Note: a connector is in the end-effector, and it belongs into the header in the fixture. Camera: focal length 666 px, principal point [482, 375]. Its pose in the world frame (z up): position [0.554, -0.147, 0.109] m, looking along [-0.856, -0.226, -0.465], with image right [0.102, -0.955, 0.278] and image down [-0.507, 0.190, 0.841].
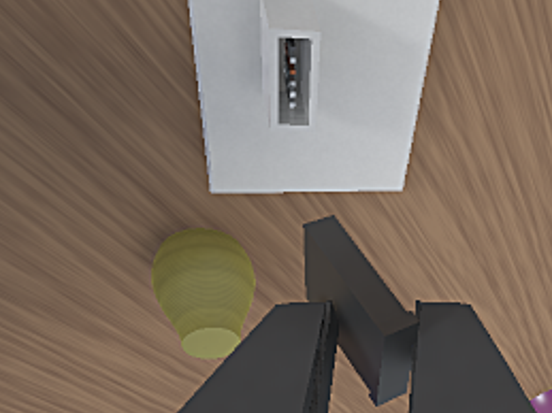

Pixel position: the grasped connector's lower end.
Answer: [317, 257]
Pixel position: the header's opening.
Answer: [294, 84]
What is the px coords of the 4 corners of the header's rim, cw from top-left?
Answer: [277, 36], [311, 39], [308, 125], [278, 124]
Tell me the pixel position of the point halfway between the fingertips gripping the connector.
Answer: [376, 312]
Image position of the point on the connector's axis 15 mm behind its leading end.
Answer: [371, 331]
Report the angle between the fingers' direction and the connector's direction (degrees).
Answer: 35
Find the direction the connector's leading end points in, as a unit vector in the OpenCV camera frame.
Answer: [-0.57, -0.74, 0.37]
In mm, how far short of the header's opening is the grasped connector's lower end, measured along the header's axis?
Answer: 29.8 mm
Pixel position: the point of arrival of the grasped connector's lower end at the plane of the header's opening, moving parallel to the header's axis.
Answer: [288, 119]
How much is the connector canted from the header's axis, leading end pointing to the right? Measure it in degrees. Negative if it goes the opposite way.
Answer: -19
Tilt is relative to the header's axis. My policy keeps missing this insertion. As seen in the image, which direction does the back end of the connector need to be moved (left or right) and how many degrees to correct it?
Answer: Left, 19 degrees
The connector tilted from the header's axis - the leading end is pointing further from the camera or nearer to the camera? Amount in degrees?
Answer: 1 degree nearer
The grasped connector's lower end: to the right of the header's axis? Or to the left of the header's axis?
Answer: left
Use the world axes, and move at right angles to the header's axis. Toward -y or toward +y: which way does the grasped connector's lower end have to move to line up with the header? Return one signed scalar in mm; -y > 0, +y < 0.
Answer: 1.8
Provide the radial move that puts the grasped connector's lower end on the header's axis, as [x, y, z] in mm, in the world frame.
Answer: [6.3, -1.8, 0.0]
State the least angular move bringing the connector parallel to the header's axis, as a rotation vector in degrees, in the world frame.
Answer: [-19, 0, 0]
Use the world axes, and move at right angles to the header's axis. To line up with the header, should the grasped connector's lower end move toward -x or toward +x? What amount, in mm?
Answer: 6.3 mm +x
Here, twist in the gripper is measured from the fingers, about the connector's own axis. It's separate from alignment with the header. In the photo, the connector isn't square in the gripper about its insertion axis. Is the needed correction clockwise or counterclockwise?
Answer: Counterclockwise
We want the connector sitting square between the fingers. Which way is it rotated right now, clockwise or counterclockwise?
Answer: Right now it's rotated clockwise, by 14°.
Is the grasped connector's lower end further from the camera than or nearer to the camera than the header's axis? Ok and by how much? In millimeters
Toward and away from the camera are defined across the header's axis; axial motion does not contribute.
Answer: 6.2 mm further
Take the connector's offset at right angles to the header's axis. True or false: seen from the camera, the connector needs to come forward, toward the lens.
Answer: True
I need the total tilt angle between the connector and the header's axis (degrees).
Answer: 19
